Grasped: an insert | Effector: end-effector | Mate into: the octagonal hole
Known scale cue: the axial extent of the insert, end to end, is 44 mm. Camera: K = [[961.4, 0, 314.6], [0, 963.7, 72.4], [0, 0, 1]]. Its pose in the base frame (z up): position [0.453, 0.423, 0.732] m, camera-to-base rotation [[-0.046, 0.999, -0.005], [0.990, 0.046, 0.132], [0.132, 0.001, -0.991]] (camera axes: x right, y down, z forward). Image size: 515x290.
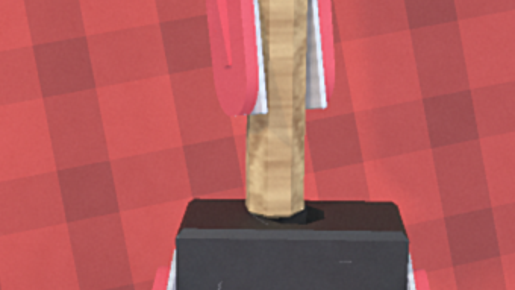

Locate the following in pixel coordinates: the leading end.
(274,210)
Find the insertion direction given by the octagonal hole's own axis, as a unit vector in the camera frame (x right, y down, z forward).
[-0.02, 0.98, 0.18]
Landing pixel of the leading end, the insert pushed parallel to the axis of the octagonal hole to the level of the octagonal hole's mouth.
(274,210)
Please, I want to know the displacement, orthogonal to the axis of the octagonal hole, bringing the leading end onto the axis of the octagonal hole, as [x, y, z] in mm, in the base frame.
[0.2, 3.1, 2.0]
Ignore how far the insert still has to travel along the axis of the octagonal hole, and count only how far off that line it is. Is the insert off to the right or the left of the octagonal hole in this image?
The left
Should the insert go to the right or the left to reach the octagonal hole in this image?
The right
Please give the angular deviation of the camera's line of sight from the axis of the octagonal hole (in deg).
71.5
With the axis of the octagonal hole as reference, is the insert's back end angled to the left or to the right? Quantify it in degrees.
0.0°
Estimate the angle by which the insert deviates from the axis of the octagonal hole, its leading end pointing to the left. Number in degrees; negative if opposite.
0.0
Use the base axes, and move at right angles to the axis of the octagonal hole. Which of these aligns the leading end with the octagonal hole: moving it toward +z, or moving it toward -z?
+z
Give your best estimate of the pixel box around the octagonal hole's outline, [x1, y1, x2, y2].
[264, 204, 324, 224]
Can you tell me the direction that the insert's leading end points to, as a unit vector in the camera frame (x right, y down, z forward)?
[-0.02, 0.98, 0.18]
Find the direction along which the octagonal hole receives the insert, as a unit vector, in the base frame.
[0.98, 0.05, -0.18]
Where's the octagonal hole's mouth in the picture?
(294,214)
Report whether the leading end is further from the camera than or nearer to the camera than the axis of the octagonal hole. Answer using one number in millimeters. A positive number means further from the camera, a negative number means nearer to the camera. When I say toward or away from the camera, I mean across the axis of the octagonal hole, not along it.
2
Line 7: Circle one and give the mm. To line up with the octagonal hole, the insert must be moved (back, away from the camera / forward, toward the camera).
Forward, toward the camera, 2 mm
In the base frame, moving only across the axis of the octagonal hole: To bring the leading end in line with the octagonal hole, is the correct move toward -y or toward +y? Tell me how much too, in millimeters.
3 mm +y
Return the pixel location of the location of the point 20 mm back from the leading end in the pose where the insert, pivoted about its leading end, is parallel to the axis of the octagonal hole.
(276,91)
